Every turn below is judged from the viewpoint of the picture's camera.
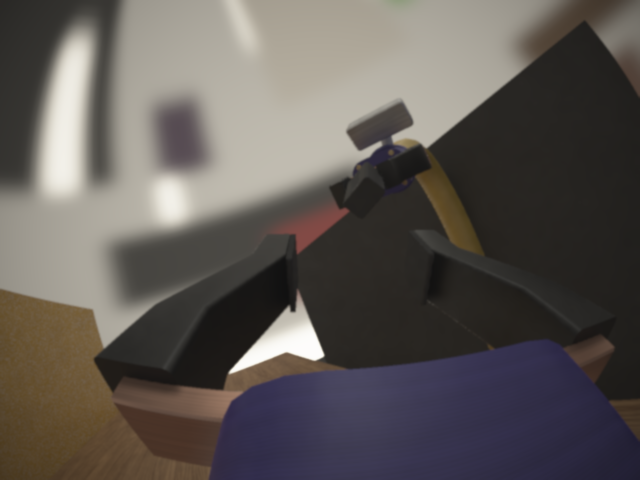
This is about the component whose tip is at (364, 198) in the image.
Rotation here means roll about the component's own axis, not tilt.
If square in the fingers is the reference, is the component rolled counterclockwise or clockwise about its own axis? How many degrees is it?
Counterclockwise, 24°
